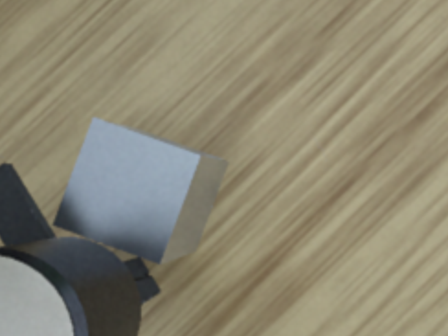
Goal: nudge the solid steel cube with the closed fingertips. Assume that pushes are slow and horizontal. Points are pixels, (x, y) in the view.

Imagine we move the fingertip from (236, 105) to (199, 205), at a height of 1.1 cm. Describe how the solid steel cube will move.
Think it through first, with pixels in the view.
In the view, it goes mostly down.
The center of mass is at (149, 190). Projected to the push's height, it's at (160, 190).
The push's line passes right of the center of mass.
Pushing down, right of the center of mass, turns it clockwise.
Answer: It slides, and turns clockwise by about 45° (seen from above).
